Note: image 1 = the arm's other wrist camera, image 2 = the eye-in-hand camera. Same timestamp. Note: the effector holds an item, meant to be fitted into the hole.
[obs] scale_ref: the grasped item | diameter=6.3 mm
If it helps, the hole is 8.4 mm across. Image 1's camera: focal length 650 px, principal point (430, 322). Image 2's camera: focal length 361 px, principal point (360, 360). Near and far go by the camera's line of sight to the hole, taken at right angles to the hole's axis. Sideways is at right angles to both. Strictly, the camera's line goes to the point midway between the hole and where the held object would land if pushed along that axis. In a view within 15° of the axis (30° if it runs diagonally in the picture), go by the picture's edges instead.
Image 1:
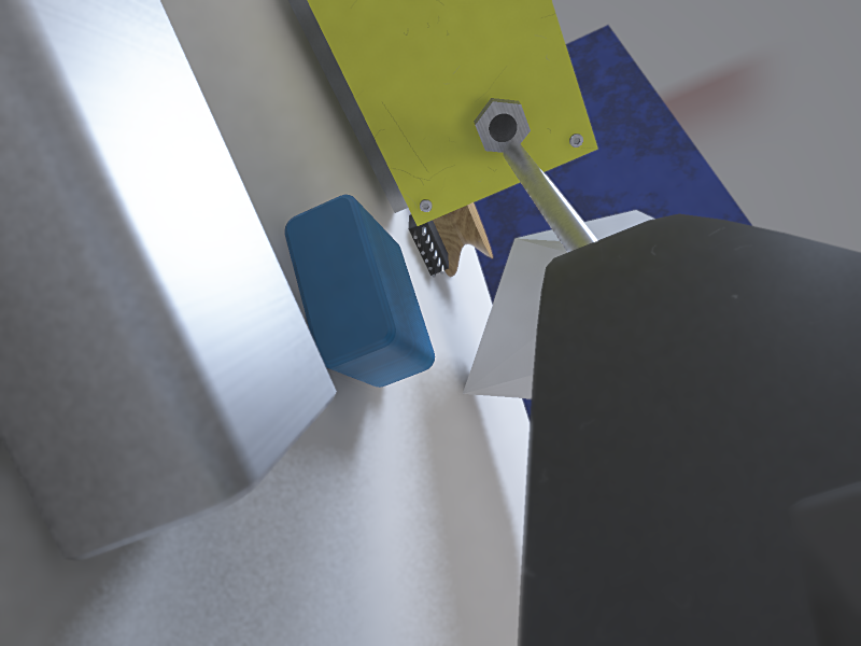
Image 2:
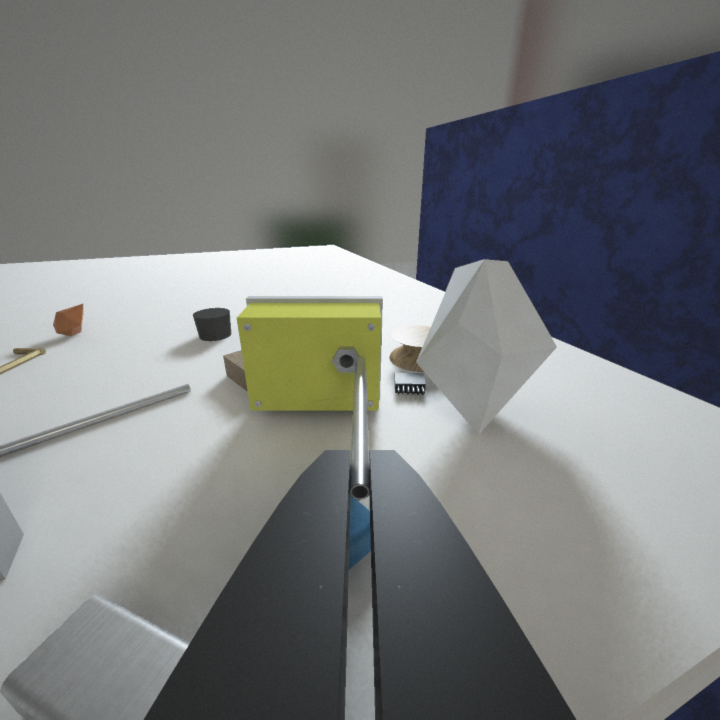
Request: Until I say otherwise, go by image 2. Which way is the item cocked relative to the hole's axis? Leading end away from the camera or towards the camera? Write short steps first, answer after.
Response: If it were straight, the item would be seen about 26° from end-on
It's seen about 22° from end-on
Its rear end leans 26 - 22 = 4° towards the camera, so its leading end points away from the camera
So: Away

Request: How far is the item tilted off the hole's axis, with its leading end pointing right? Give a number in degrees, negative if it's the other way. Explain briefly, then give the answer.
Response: Leading end at (360, 361)
50 mm back along its center line: (360, 403)
If it were straight, that would be at (360, 409)
The difference has a component of 0.6 px left
At about 2.24 px/mm, that's 0.6 / 2.24 = 0.3 mm
Its rear end leans asin(0.3 / 50) = 0° that way
So: 0

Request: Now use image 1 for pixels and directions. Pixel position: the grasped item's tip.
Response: (513, 152)

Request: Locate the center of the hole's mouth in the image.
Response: (503, 128)

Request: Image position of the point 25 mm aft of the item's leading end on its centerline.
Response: (531, 176)

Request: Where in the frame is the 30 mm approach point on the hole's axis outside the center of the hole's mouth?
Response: (517, 157)

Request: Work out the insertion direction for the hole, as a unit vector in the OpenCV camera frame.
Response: [-0.03, -0.51, 0.86]

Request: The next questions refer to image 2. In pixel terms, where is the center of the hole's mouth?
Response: (346, 361)

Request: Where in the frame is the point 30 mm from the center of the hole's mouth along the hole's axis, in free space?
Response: (344, 387)

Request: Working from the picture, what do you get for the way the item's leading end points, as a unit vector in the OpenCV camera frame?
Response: [0.00, -0.38, 0.93]

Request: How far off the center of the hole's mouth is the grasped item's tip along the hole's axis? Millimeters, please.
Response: 0.3 mm

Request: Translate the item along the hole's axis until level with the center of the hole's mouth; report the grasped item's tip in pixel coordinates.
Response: (360, 360)

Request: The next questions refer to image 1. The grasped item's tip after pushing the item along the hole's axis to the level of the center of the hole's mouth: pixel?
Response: (513, 152)
